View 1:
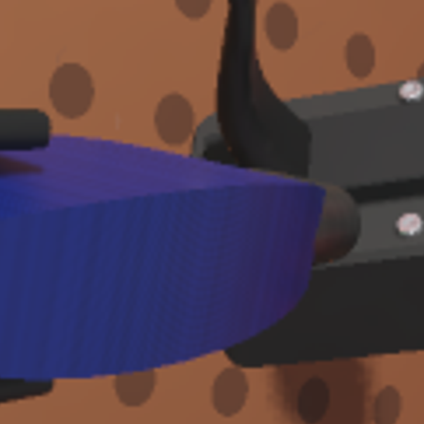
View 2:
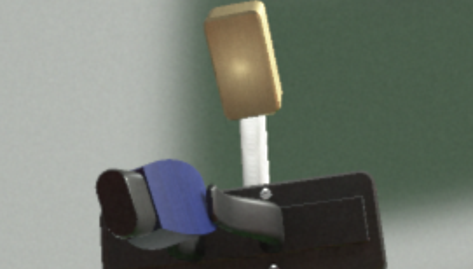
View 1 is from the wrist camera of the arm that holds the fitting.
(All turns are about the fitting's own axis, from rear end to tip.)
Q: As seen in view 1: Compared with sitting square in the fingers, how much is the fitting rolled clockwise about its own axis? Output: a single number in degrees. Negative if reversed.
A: 12
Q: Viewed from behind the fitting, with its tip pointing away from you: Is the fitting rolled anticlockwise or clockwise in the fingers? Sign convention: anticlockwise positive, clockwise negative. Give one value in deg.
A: -12
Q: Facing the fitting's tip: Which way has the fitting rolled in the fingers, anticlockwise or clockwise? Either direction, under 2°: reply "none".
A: anticlockwise
